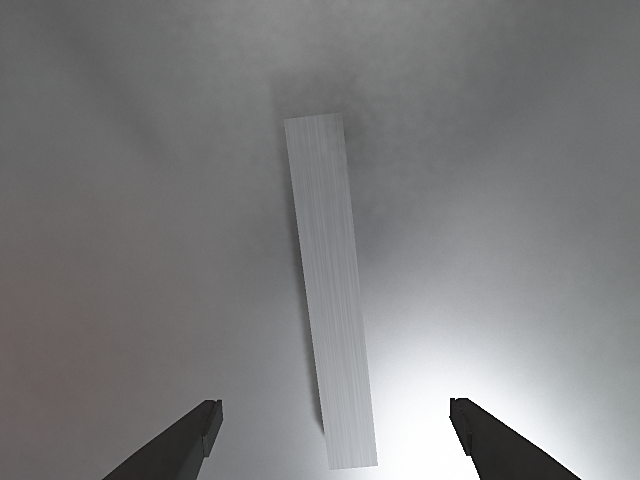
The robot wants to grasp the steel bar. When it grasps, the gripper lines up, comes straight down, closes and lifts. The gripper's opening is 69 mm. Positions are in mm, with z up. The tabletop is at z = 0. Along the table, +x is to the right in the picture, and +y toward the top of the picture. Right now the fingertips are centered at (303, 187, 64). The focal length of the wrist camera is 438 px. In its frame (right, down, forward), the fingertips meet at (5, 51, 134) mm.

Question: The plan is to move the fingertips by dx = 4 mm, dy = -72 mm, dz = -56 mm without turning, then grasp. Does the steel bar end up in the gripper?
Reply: No

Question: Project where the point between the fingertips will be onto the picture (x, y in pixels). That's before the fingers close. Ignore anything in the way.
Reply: (342, 476)

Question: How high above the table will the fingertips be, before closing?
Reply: 8 mm

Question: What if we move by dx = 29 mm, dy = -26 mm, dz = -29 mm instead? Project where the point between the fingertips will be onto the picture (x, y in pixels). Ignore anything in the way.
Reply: (409, 425)

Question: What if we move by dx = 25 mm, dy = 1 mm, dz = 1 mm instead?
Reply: (418, 407)
